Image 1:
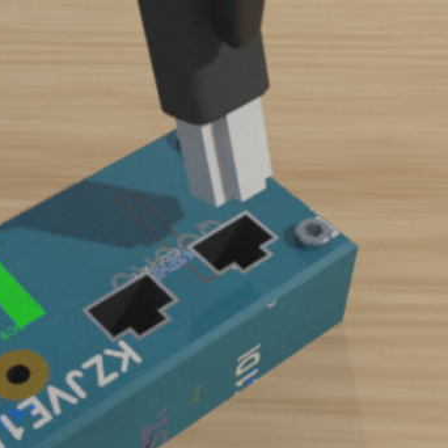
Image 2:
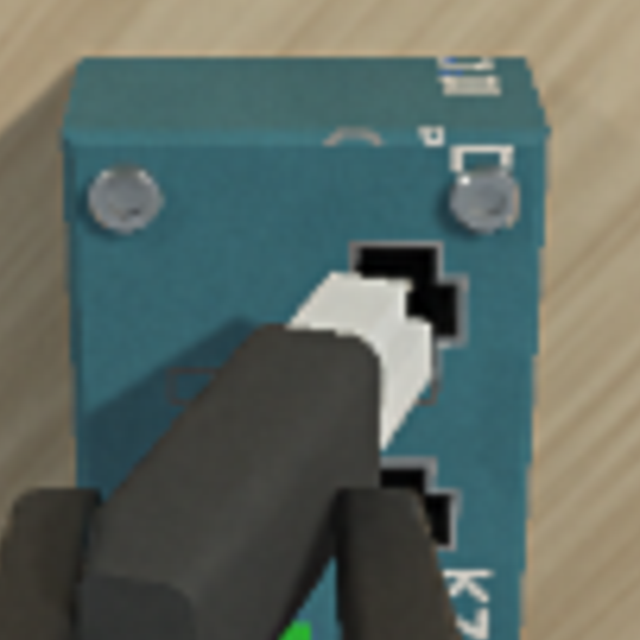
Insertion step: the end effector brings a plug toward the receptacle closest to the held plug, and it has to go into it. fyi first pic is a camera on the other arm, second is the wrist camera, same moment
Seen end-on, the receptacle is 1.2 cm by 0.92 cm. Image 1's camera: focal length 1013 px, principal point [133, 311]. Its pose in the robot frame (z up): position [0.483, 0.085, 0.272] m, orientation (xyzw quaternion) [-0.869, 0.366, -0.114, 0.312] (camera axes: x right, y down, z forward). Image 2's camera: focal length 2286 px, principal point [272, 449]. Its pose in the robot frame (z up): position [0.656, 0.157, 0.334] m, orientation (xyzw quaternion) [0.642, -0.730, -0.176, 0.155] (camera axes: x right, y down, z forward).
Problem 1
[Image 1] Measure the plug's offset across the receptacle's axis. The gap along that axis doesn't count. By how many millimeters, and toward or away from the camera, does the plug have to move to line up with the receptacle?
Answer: 3 mm toward the camera.

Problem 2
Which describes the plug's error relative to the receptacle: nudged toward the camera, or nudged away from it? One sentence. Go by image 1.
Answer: It's nudged away from the camera.

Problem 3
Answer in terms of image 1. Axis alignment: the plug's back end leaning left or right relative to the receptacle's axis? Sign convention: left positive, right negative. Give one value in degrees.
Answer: 12

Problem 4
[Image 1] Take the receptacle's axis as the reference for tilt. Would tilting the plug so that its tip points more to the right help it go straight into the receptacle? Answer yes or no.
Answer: no

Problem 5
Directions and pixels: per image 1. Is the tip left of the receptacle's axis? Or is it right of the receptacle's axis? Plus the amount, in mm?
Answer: left, 1 mm

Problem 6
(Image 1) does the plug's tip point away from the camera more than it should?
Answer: no

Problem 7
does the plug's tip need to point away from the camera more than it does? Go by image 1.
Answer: yes
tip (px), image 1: [231, 186]
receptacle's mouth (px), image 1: [232, 242]
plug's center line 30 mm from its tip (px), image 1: [198, 5]
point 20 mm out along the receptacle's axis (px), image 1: [238, 152]
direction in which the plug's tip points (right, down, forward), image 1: [0.22, 0.79, 0.57]
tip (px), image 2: [368, 340]
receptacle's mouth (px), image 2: [395, 310]
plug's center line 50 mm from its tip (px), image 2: [153, 629]
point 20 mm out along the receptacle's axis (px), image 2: [406, 409]
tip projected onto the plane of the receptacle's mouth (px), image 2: [364, 294]
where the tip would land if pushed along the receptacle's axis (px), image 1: [229, 228]

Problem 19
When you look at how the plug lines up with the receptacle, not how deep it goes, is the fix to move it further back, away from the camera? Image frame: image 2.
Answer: Yes

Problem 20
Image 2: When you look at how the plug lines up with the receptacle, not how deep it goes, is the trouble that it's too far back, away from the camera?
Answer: No

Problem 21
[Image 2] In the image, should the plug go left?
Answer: No
